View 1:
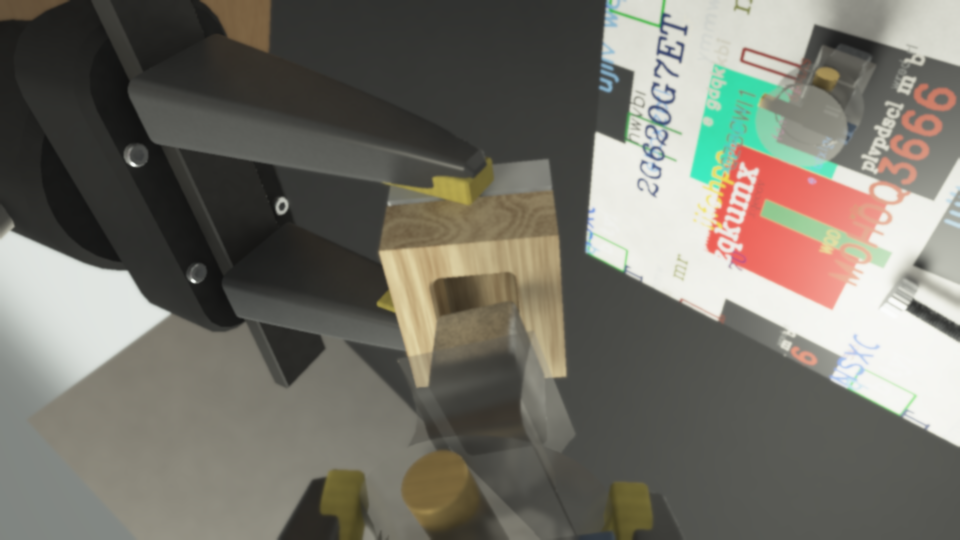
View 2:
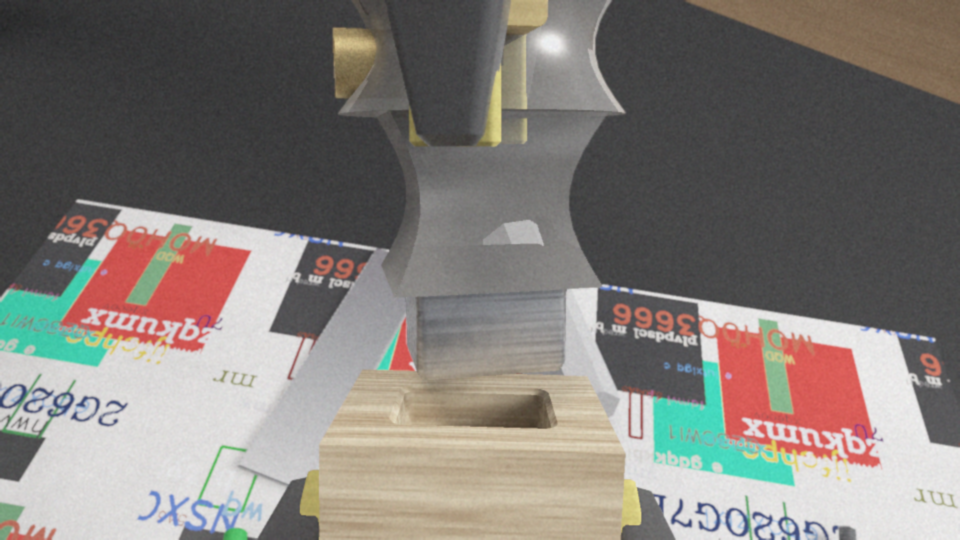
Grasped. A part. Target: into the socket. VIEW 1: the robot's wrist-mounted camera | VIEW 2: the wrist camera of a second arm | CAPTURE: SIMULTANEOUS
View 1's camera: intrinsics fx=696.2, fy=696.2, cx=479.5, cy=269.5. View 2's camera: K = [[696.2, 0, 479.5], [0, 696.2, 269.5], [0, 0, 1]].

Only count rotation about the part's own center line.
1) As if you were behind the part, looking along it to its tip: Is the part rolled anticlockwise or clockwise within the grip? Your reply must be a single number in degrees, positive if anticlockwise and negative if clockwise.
20
